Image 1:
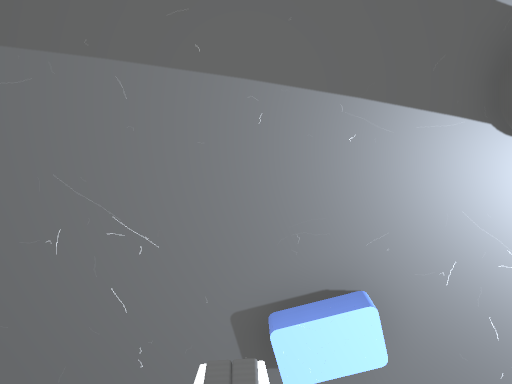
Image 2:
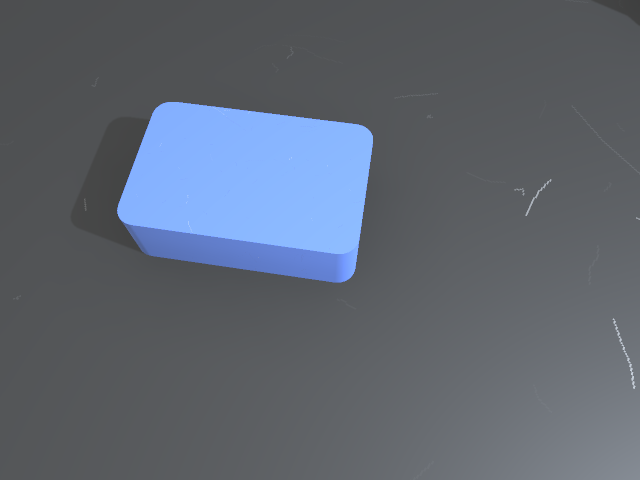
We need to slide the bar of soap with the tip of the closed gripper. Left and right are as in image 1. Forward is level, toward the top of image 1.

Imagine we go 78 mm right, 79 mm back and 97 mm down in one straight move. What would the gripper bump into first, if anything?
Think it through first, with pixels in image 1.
Path of the gripper's tip: (232, 373) to (357, 374)
Height above the table: 175 mm to 78 mm
Nothing is in the way.
Answer: Nothing
